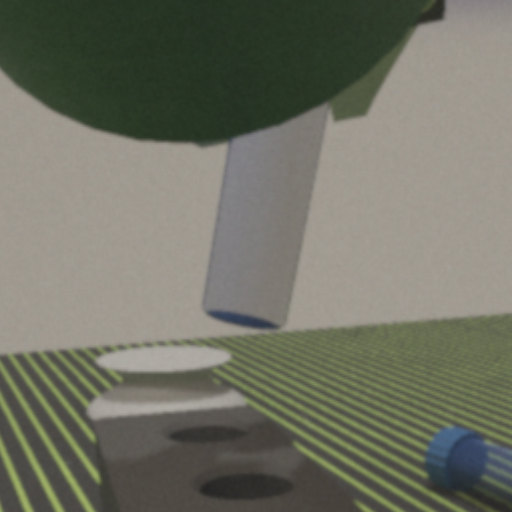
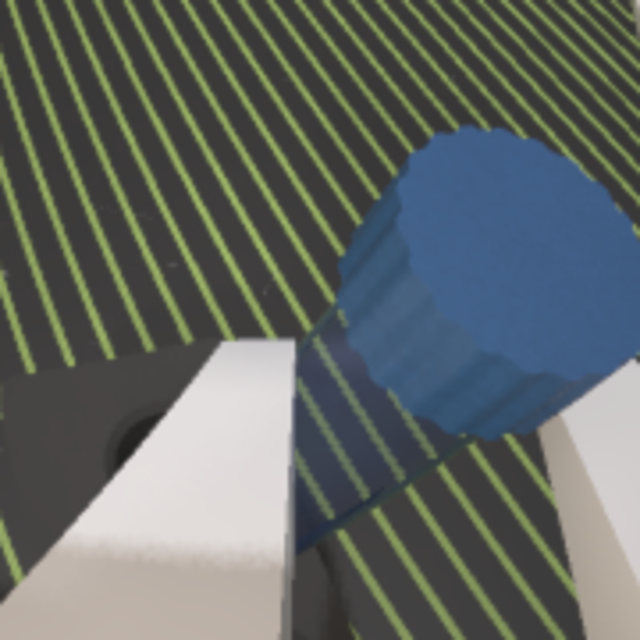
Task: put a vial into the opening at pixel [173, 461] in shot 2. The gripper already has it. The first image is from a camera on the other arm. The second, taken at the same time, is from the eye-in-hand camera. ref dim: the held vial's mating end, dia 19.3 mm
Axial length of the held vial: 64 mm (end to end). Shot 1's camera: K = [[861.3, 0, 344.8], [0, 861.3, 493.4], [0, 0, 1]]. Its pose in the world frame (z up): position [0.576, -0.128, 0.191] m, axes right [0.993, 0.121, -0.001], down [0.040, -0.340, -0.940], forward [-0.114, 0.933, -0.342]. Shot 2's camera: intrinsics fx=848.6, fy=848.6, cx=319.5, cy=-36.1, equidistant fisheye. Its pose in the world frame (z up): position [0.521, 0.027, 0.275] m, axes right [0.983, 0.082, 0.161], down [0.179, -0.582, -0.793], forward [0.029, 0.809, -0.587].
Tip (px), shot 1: (243, 320)
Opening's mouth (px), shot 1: (207, 429)
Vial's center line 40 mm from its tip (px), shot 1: (277, 133)
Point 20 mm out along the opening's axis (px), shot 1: (203, 351)
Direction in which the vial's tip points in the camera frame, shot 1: [-0.22, 0.92, 0.33]
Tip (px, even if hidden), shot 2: (263, 494)
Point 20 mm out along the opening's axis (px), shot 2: (176, 418)
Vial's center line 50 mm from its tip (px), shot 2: (448, 330)
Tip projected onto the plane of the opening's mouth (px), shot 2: (243, 545)
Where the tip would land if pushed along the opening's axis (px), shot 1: (248, 446)
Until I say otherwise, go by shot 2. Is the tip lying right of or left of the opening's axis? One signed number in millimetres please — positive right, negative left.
14
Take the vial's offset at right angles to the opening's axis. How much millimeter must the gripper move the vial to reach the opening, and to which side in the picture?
14 mm to the left
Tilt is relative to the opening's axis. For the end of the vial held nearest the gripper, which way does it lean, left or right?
right
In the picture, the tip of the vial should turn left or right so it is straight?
right
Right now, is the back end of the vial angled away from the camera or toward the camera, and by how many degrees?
Away from the camera, 2 degrees
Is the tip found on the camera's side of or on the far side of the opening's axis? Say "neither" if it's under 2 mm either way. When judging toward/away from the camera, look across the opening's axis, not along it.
Camera's side
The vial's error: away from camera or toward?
Toward the camera.
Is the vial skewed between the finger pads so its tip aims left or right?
Left
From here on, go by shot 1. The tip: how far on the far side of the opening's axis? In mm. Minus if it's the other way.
-16
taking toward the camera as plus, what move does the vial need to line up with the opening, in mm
-16 mm
